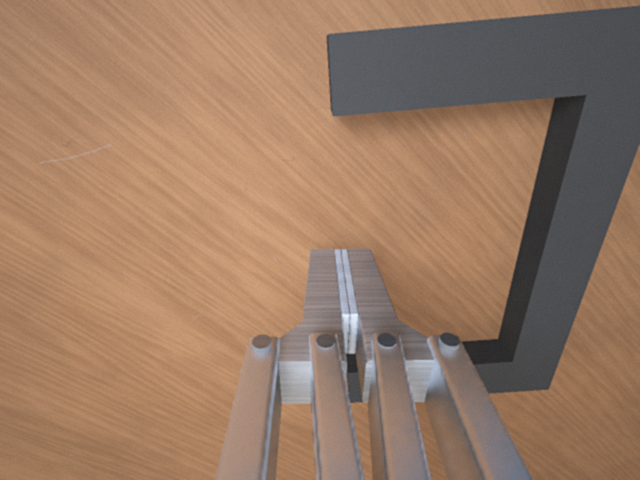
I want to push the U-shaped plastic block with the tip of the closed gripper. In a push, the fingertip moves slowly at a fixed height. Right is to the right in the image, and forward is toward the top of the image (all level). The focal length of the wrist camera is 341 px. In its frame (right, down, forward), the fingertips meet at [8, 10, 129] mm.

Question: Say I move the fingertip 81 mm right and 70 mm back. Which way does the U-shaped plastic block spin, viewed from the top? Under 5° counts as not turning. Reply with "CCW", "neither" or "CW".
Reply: CCW

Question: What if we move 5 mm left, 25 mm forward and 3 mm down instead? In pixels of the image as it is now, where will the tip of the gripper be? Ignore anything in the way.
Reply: [326, 200]

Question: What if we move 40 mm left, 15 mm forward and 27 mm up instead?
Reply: [208, 274]

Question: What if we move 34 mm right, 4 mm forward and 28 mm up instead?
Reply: [461, 304]
